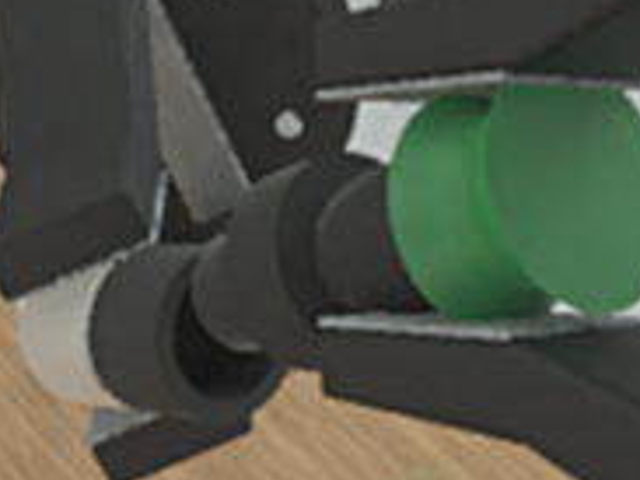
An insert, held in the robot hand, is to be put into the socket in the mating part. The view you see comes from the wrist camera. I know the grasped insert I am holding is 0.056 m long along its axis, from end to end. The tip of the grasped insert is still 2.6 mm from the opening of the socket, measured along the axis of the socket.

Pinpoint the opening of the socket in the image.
x=228, y=333

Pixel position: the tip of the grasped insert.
x=240, y=292

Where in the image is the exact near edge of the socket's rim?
x=172, y=330

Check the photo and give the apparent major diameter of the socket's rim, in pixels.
136

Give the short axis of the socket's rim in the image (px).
107

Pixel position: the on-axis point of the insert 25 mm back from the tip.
x=371, y=250

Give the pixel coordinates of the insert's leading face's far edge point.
x=286, y=295

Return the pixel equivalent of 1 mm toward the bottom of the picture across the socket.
8.3

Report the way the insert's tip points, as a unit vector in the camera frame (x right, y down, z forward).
[-0.66, 0.24, 0.71]

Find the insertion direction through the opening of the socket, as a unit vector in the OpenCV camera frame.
[-0.71, 0.02, 0.71]

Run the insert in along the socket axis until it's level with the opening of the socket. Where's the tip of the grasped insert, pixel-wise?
x=227, y=292

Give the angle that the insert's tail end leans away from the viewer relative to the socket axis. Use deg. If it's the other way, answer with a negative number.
-3.6

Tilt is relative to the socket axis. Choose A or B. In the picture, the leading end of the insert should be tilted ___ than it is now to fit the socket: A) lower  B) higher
B

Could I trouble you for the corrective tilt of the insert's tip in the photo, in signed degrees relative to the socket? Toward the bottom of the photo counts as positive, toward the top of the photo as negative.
-12.0°
